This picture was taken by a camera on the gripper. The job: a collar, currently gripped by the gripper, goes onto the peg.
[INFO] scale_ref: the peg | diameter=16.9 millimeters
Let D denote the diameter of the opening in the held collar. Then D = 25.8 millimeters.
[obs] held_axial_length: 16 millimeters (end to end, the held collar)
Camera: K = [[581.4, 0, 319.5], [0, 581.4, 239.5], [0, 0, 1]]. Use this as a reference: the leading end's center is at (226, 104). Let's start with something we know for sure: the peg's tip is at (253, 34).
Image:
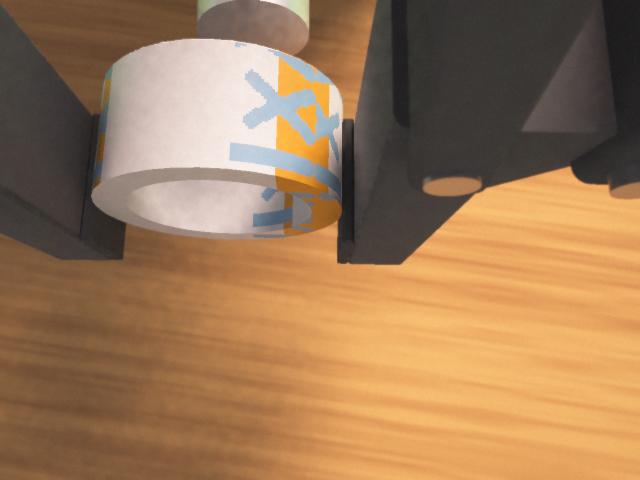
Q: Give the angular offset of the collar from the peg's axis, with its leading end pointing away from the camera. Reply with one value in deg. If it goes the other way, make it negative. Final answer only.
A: 0.6
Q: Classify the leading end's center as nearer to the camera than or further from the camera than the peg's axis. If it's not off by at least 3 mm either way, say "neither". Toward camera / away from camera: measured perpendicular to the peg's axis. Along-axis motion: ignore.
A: neither
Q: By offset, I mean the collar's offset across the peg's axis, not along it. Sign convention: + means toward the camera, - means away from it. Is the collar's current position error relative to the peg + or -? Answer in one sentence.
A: The error is -.
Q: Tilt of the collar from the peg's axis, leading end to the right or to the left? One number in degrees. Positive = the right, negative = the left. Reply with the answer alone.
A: 1.4
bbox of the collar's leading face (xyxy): [104, 37, 342, 148]
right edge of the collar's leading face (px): (340, 112)
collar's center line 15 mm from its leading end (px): (221, 200)
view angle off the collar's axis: 63.6 degrees
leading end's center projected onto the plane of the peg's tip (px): (228, 35)
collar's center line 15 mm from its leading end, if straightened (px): (224, 201)
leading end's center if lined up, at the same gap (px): (252, 102)
